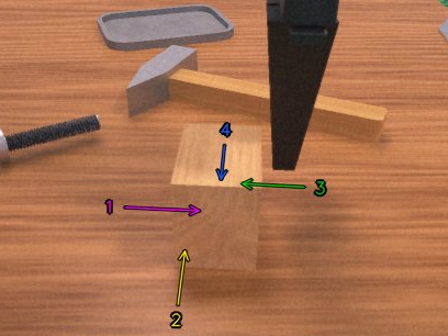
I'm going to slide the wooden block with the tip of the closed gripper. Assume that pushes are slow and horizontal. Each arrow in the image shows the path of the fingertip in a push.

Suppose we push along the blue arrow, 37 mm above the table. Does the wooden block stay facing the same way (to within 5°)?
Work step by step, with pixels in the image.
The push goes from (224, 145) to (221, 179).
In the image, it goes mostly down.
The center of mass is at (219, 195).
The push's line passes through the center of mass.
Pushing down, through the center of mass, slides it with almost no turn.
Answer: Yes.
